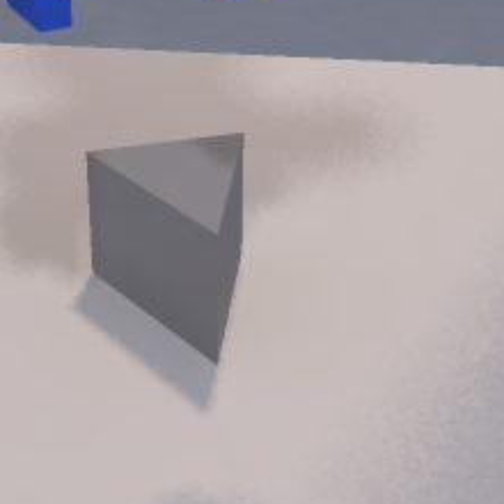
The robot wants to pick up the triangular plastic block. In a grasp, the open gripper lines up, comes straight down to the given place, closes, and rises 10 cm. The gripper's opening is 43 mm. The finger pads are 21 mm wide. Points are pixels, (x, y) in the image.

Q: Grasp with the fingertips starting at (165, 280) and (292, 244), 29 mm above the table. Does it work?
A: Yes
